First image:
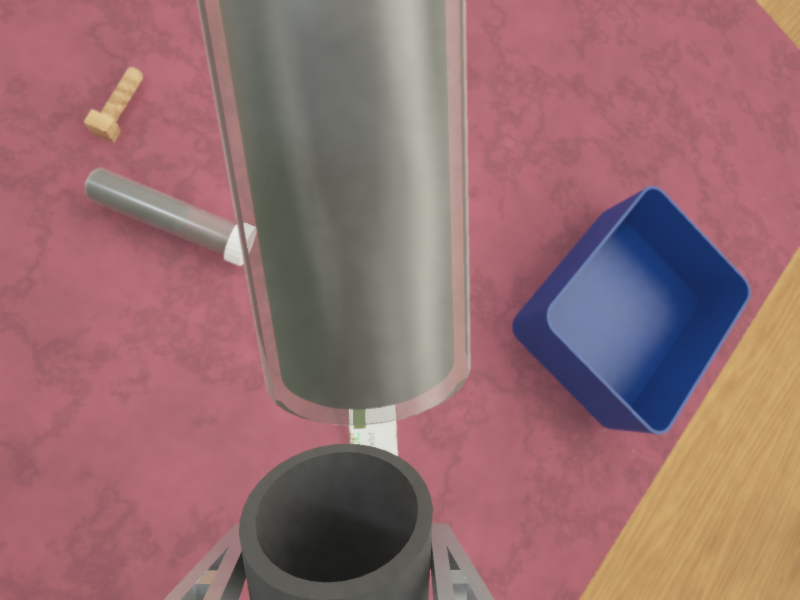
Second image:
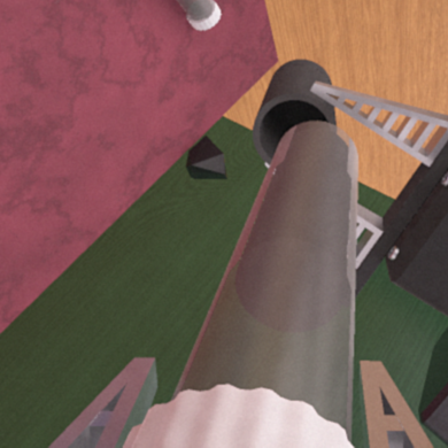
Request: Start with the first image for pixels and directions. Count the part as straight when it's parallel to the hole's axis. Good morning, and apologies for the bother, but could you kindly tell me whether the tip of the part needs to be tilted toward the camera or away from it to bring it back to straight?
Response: Away

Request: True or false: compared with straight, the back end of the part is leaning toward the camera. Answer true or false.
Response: false

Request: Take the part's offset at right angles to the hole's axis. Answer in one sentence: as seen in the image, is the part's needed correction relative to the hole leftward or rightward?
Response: Its needed correction is leftward.

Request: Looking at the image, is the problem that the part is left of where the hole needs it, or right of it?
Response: It's right of it.

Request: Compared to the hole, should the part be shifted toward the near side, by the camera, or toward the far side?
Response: Toward the far side, 6.7 mm.

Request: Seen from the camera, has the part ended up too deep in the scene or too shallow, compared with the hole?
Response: Too shallow

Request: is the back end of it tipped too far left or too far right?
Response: left

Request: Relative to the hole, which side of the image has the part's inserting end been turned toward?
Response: Right
